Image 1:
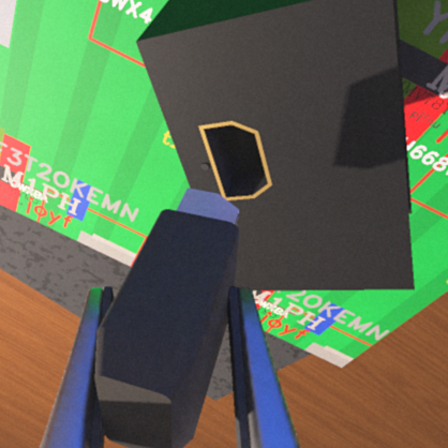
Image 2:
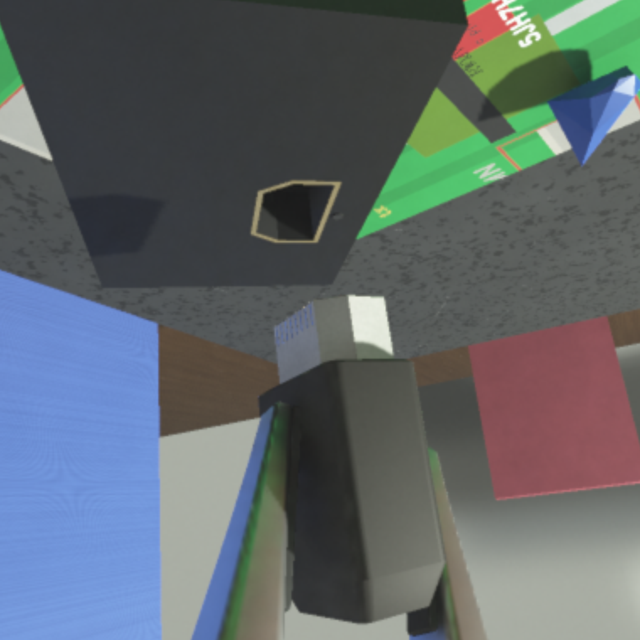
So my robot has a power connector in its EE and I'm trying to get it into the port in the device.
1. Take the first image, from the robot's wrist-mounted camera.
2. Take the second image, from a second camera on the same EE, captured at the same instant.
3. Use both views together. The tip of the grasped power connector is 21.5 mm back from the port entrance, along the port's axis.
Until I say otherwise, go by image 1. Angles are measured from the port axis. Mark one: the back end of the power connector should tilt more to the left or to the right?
right
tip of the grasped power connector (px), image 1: (211, 228)
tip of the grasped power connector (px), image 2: (322, 314)
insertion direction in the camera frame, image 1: [0.27, -0.63, 0.73]
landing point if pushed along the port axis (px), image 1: (229, 173)
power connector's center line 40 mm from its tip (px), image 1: (152, 378)
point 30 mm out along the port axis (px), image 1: (213, 243)

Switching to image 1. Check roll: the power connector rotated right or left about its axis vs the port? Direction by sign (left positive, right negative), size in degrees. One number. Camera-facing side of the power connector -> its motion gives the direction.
-18
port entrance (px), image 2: (291, 214)
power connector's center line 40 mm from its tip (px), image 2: (354, 555)

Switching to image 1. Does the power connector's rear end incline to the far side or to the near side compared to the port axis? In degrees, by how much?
near side, 1°
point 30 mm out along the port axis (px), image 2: (305, 367)

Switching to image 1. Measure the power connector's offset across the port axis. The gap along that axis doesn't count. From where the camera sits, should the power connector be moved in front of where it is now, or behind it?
in front

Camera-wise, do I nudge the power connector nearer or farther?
nearer
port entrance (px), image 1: (237, 162)
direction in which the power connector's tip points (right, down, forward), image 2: [-0.14, -0.95, 0.27]
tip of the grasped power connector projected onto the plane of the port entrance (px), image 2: (311, 206)
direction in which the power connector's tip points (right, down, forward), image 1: [0.32, -0.60, 0.73]
